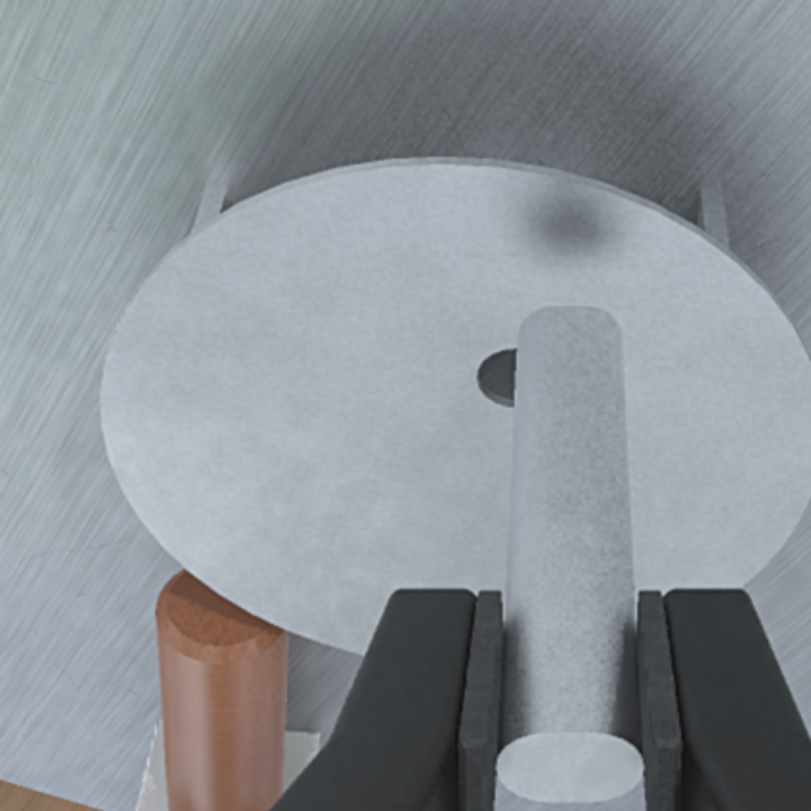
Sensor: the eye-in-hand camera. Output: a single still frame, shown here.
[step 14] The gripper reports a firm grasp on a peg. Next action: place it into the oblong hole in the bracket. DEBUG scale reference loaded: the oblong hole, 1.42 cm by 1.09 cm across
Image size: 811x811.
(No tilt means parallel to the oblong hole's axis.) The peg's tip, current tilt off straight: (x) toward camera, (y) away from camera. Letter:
y
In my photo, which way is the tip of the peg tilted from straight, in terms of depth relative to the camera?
Away from the camera
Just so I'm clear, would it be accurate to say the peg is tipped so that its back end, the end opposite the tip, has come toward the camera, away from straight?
Yes
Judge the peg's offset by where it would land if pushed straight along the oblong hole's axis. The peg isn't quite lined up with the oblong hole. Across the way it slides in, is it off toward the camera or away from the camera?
toward
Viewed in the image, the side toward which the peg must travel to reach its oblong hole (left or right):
Left
